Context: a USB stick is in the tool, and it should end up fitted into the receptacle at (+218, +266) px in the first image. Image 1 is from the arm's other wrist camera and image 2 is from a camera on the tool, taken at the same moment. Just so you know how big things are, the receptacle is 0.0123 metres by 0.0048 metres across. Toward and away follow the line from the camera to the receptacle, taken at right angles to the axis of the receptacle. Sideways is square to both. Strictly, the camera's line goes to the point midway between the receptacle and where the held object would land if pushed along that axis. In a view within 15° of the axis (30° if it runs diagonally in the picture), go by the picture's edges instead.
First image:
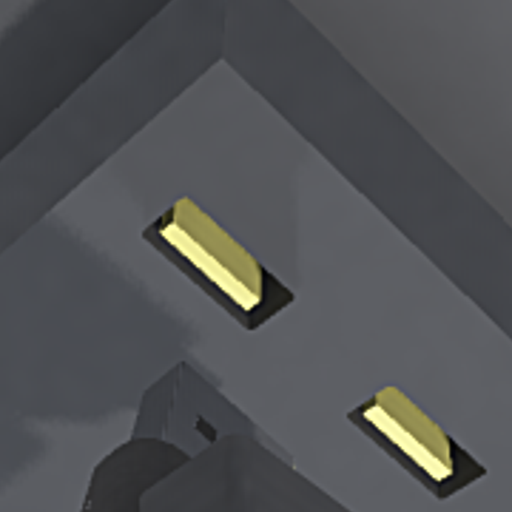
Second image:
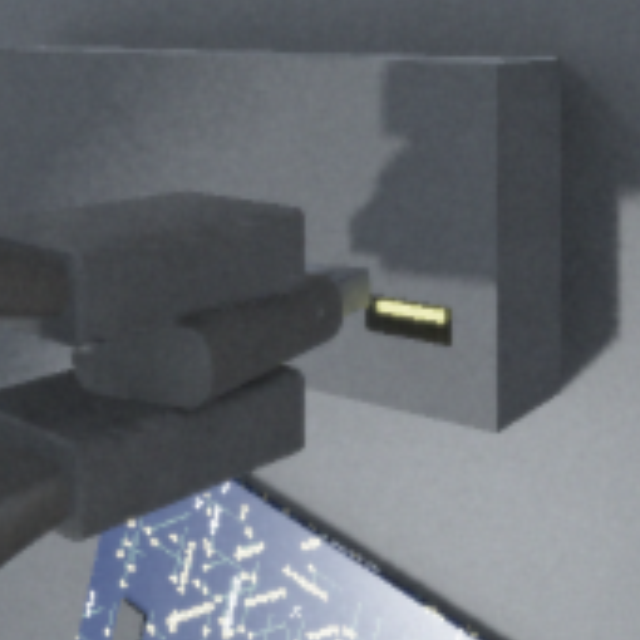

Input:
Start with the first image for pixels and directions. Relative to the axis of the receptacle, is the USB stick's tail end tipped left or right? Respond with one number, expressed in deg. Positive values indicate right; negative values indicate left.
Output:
-5
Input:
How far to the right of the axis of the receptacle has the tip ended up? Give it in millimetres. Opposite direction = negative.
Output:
+0.9
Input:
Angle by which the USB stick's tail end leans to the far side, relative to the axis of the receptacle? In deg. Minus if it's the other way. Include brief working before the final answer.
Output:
If it were straight, the USB stick would be seen about 39° from end-on
It's seen about 35° from end-on
Its tail end leans 39 - 35 = 4° to the near side, so its tip points to the far side
Final answer: -4
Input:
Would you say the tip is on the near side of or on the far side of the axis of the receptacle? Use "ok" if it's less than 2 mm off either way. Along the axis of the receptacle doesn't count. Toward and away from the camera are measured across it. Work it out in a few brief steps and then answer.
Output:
The first image: tip at [219, 425], receptacle at [218, 266]
The second image: tip at [326, 282], receptacle at [407, 319]
Let g be the gap along the axis, d the offset away from the first image's camera, and s the offset to the right in the first image
s ≈ 0.9 mm
In the first image it looks 11.8 mm out along the axis: 0.55 g + 0.83 d - 0.01 s = 11.8
In the second image it looks -7.7 mm across the axis (down is positive): -0.96 d + 0.28 s = -7.7
Solving: g = 9.0 mm, d = 8.3 mm
Final answer: Far side
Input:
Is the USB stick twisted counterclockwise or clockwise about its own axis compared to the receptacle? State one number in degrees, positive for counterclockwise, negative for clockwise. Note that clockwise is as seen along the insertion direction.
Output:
+3
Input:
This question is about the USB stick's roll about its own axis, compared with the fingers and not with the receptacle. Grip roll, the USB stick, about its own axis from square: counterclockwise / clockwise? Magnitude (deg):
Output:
Counterclockwise, 3°
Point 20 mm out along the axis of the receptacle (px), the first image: [206, 432]
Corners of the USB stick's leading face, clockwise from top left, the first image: [142, 391], [183, 357], [297, 458], [254, 489]
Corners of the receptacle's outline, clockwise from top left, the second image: [365, 293], [451, 307], [451, 347], [365, 330]
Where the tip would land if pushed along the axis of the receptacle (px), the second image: [364, 270]
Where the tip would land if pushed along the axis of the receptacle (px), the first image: [224, 354]
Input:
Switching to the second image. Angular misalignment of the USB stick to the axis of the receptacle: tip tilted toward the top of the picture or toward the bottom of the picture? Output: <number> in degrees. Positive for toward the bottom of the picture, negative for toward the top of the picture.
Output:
-3
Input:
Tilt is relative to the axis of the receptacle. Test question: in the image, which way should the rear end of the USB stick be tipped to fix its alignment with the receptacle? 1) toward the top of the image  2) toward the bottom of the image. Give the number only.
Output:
1
